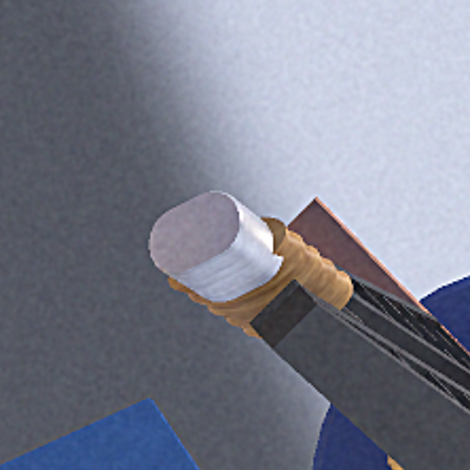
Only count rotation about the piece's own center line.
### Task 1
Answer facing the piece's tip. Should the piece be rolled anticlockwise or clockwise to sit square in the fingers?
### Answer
Anticlockwise
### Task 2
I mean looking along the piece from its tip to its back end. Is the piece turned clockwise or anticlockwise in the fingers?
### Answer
Clockwise
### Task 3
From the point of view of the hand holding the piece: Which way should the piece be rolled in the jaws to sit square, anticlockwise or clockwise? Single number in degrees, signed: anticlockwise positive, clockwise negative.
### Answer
-21
